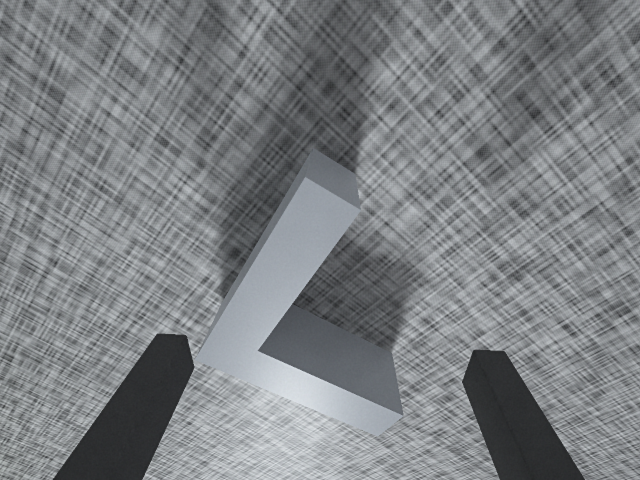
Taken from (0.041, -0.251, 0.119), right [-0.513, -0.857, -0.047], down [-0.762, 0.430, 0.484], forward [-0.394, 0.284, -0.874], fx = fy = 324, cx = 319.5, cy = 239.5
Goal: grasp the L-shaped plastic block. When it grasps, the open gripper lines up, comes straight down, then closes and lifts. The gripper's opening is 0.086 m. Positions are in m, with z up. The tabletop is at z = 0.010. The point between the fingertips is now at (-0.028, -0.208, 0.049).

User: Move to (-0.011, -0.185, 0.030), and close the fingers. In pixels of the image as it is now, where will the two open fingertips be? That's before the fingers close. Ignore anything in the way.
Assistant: (131, 304) and (367, 315)

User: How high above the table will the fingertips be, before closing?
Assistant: 0.020 m

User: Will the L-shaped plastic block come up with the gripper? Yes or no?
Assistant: Yes

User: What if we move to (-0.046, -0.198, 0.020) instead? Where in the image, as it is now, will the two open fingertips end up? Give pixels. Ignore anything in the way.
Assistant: (227, 333) and (431, 343)

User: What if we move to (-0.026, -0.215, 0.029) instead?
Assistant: (221, 300) and (463, 311)

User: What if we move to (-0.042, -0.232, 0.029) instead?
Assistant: (284, 312) and (524, 323)

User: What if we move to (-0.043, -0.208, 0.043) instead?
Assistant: (224, 365) and (475, 378)
